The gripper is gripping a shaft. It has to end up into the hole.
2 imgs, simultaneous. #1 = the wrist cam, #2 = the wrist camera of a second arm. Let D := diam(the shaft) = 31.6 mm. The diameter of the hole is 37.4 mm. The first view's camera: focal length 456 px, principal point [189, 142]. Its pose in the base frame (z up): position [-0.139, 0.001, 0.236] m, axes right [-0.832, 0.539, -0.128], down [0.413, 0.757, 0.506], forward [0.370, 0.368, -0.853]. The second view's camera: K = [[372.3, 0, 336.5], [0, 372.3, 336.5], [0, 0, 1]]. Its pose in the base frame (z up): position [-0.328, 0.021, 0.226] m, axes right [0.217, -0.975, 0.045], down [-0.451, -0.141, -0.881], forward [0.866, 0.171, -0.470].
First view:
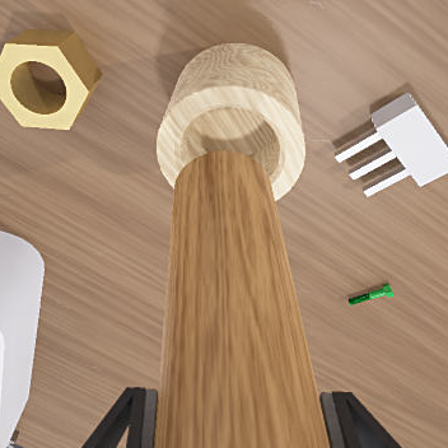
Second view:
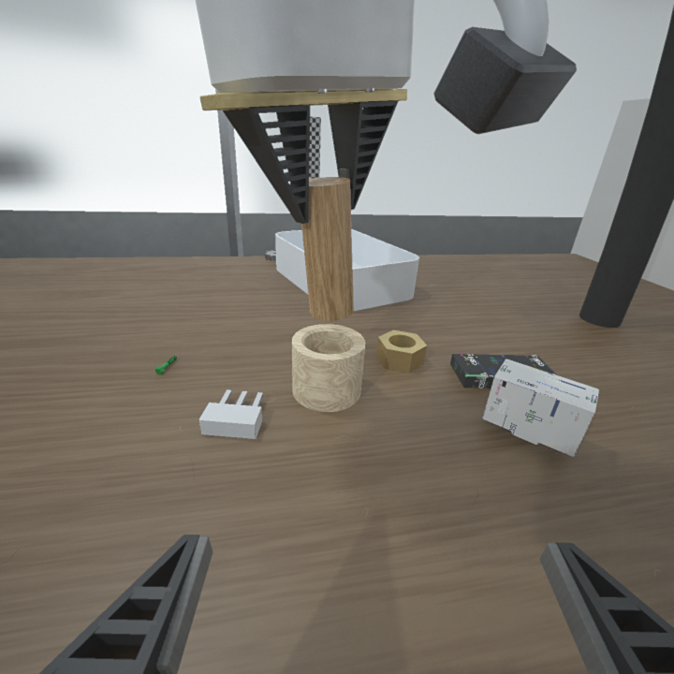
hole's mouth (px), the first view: [229, 154]
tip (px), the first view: [222, 191]
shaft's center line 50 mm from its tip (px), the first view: [232, 326]
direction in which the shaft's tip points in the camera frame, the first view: [0.02, -0.53, 0.85]
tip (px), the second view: [331, 310]
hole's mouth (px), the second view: [328, 340]
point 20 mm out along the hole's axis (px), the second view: [329, 316]
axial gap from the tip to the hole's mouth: 24.7 mm
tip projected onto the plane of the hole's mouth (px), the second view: [330, 340]
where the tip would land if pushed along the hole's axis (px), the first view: [227, 151]
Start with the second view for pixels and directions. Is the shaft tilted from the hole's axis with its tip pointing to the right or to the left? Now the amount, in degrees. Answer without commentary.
right, 5 degrees
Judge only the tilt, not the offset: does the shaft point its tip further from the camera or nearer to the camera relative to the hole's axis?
further
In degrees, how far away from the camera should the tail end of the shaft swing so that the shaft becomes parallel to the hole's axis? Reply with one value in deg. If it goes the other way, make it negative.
4
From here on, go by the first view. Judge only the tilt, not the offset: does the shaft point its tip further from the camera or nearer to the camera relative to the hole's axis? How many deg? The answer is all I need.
nearer, 1 degree
